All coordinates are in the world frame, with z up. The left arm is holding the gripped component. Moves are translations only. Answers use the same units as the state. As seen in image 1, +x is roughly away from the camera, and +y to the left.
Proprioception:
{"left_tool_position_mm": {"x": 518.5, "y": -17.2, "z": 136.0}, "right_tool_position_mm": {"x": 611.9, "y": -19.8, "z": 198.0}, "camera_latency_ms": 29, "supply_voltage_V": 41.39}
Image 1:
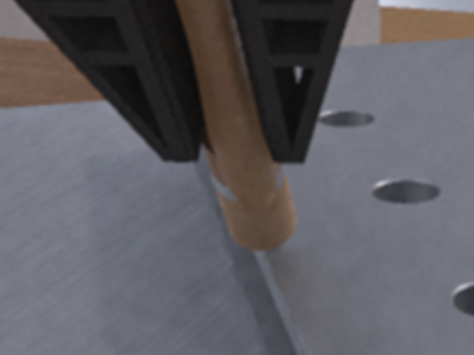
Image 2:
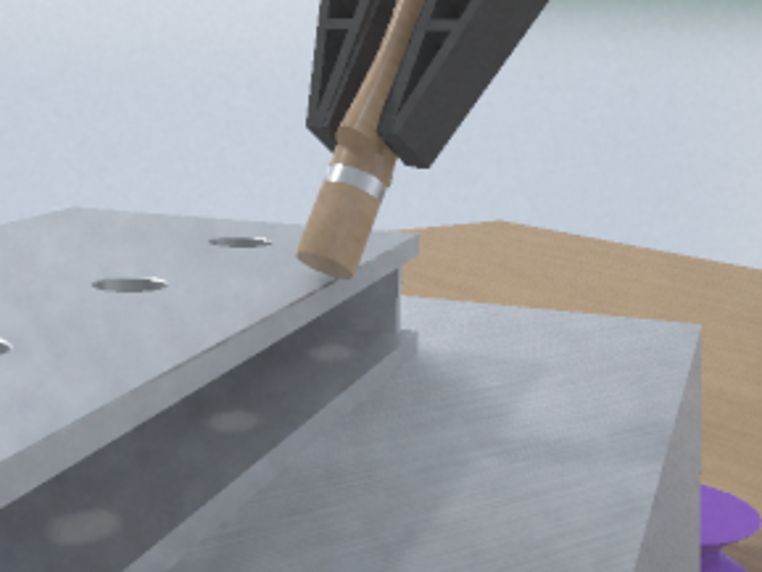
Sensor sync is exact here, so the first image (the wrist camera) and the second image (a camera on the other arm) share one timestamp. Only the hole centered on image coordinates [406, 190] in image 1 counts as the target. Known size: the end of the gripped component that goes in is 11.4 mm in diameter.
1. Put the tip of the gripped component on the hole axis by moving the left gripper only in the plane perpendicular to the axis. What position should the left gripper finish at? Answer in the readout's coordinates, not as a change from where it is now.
{"x": 540.5, "y": -43.4, "z": 136.0}
